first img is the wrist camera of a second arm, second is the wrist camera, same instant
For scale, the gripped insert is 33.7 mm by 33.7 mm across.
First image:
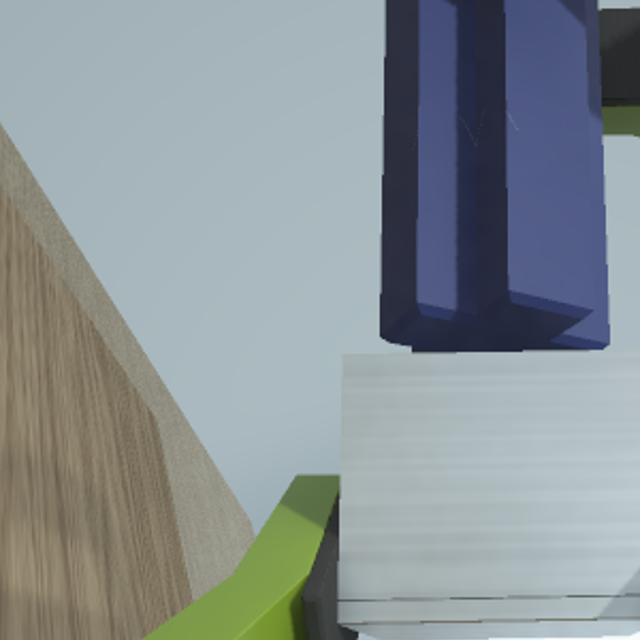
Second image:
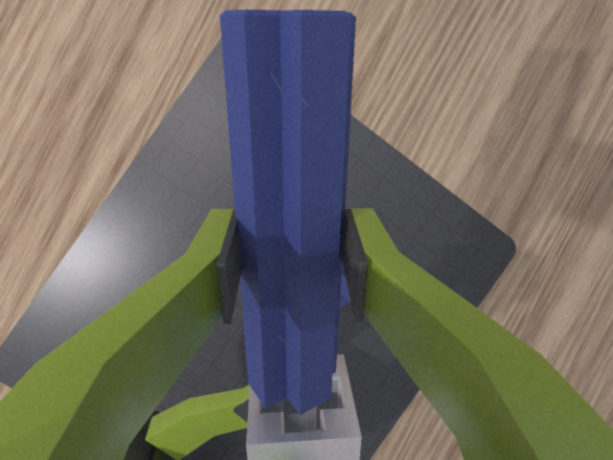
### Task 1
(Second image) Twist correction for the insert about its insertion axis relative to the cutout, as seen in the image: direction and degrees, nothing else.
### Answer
clockwise 29°
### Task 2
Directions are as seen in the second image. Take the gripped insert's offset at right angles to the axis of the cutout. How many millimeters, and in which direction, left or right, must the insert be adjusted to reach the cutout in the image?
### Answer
3.1 mm, right
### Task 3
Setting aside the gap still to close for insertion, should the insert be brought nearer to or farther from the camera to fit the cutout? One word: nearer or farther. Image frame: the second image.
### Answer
nearer
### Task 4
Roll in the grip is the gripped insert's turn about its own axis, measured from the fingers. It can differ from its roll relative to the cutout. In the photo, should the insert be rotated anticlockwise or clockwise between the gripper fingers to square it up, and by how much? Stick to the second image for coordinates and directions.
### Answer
It should be rotated 32° clockwise between the fingers.
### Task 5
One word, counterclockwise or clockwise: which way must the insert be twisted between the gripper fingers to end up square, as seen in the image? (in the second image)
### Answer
clockwise
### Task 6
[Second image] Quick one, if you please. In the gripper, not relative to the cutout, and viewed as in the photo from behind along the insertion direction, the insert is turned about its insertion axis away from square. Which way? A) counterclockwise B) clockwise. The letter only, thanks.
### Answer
A
